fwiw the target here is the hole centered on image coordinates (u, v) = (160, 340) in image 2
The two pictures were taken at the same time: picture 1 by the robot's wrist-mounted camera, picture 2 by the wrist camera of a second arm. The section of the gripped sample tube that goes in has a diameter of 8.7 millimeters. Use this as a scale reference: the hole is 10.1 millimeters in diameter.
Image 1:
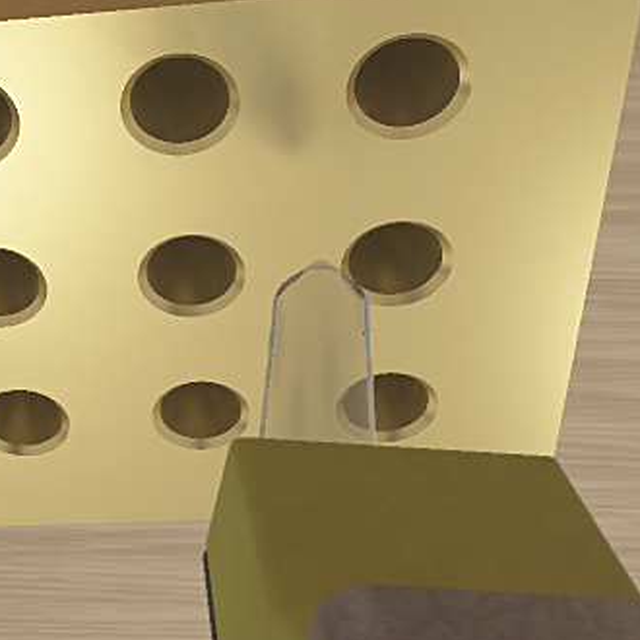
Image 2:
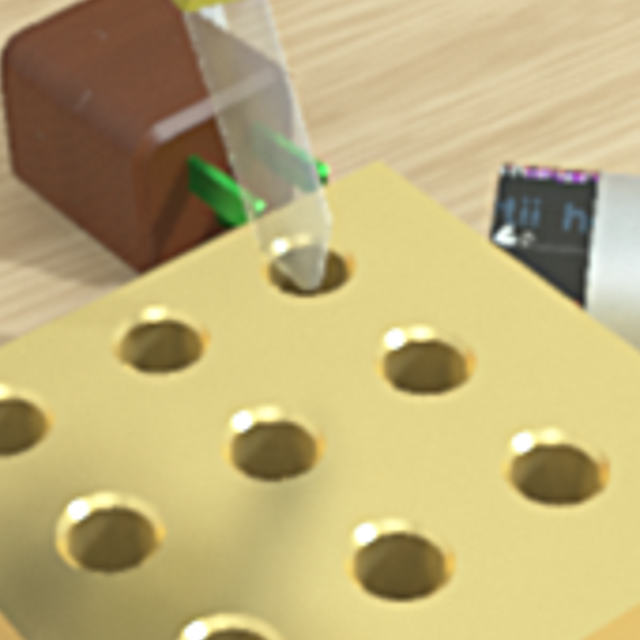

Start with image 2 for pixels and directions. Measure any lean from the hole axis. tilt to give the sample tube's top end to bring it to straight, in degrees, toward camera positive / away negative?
+3°
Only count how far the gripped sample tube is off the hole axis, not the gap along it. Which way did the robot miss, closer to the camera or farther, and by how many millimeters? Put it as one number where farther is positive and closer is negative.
-3.6 mm
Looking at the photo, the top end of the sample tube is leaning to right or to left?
left
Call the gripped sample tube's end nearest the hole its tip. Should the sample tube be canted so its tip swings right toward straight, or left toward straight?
Left
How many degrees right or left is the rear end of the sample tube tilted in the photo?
13° left.
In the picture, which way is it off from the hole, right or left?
right
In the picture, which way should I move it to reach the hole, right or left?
left
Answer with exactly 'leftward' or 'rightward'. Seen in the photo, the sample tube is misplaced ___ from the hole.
rightward
